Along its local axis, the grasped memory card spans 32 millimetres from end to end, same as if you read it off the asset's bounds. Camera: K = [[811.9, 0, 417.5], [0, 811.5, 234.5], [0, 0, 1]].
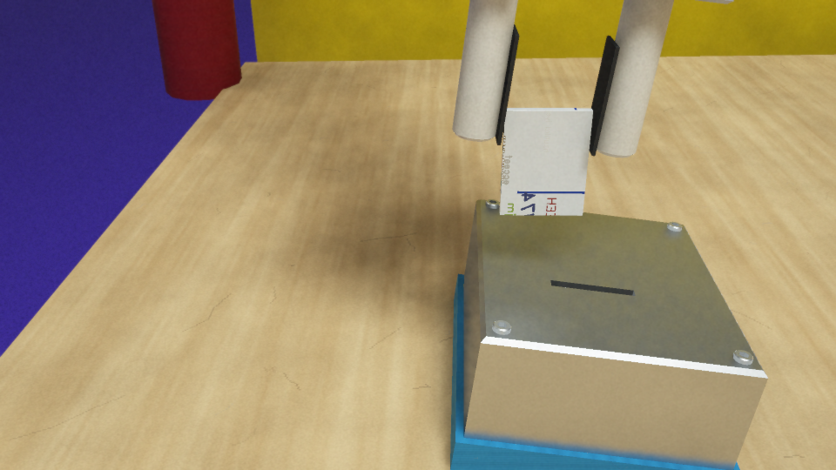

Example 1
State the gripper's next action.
Swing the grasped memory card's rear end 6° right, pivoting on its leading end. Move the grasped memory card 19 mm right and 1 mm to the near side. Then guide it straight in.

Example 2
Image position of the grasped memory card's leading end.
[540, 214]

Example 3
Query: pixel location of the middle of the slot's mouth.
[592, 288]

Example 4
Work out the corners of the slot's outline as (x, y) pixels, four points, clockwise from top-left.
[550, 280], [633, 290], [635, 296], [551, 285]

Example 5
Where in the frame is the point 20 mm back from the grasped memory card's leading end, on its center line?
[545, 149]

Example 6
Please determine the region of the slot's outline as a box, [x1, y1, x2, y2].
[550, 280, 635, 296]

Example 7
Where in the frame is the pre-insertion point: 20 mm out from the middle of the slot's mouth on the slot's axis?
[607, 228]

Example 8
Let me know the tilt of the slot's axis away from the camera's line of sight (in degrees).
62

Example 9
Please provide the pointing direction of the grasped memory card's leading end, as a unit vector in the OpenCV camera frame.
[0.00, 0.89, 0.46]

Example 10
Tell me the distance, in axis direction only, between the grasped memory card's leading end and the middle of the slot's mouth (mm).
20

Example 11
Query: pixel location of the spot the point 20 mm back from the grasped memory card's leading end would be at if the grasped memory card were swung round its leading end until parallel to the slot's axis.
[553, 150]

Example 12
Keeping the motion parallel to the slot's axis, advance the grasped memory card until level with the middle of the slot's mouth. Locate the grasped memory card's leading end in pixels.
[529, 272]
